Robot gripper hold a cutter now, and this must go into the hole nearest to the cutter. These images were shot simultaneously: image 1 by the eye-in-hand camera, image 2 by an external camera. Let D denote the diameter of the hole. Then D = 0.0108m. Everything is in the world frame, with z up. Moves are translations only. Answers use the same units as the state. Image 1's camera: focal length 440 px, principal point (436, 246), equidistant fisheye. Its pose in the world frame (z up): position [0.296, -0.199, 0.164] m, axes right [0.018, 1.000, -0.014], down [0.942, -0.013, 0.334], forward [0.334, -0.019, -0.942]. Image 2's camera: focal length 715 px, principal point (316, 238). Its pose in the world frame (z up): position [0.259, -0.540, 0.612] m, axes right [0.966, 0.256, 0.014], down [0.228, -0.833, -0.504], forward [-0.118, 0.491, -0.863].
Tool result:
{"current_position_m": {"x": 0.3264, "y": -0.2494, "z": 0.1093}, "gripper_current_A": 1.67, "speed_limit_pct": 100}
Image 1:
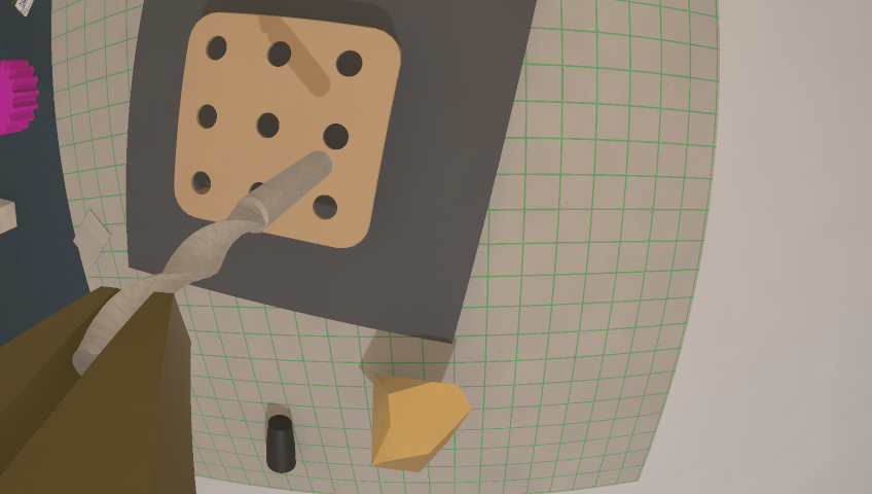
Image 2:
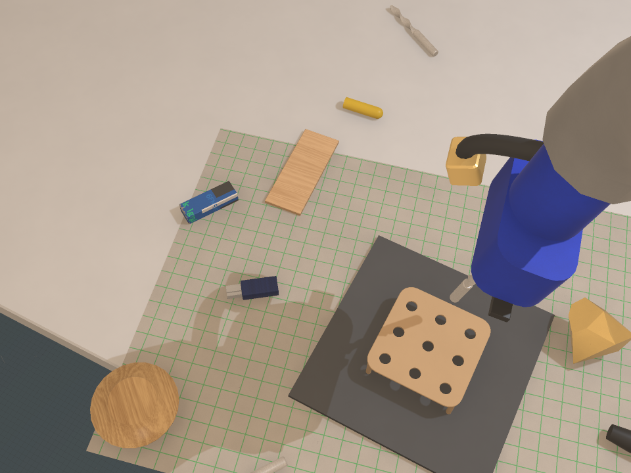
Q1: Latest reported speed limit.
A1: 100%
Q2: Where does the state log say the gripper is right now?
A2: {"x": 0.3264, "y": -0.2494, "z": 0.1093}
